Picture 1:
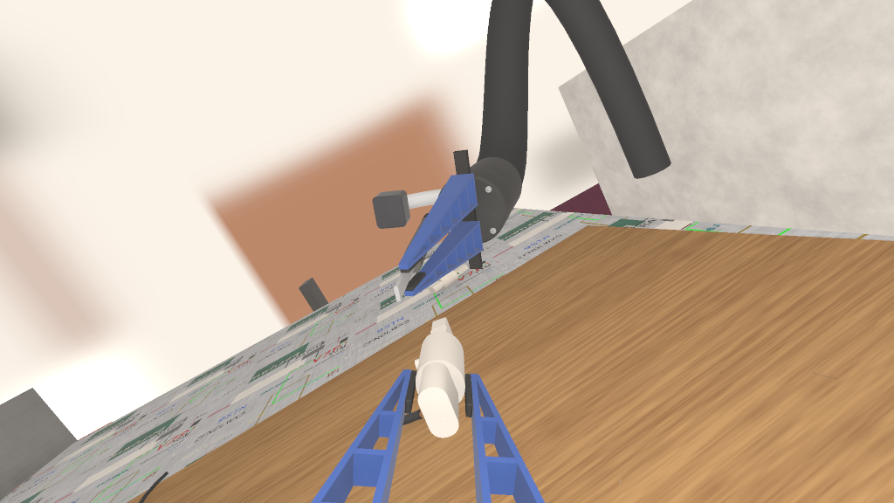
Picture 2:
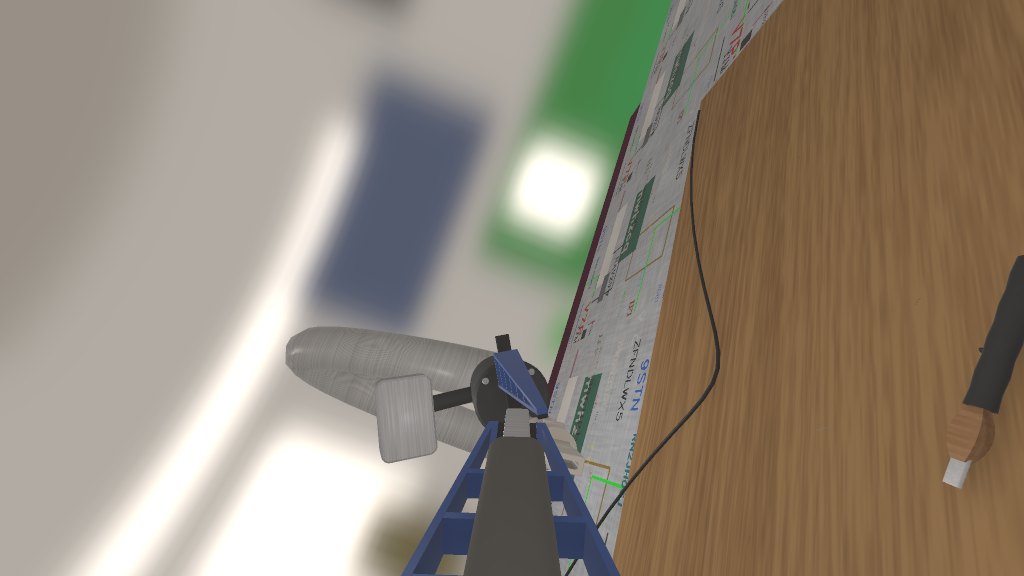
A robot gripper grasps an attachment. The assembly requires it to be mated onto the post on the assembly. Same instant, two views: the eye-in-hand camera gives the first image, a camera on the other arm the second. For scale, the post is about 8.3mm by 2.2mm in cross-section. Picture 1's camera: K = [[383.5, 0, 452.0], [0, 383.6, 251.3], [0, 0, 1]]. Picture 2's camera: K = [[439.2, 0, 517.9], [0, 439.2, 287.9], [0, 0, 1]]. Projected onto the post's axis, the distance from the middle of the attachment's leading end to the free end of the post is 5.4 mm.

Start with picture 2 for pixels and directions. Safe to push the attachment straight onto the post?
No. Swing the attachment's back end 9° right and 4° towards the camera, pivoting on its leading end. Turn it 12° clockwise, as seen from its back end. Shift the attachment 15.7 mm left and 23.9 mm towards the camera. Then push it straight on.
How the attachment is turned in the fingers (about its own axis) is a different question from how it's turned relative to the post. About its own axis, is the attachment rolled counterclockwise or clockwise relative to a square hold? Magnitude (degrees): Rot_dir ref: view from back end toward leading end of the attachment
24° counterclockwise
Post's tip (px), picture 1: [397, 293]
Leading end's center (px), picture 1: [443, 330]
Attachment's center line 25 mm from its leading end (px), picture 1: [442, 355]
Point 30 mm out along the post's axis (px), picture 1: [381, 327]
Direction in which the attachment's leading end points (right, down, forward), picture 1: [0.01, -0.22, 0.98]
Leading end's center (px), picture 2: [567, 463]
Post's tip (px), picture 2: [517, 411]
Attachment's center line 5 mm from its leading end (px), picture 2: [564, 460]
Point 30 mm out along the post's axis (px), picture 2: [518, 392]
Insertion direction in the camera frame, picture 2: [-0.01, 0.00, -1.00]
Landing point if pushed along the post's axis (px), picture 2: [568, 469]
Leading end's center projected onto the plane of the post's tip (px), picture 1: [445, 324]
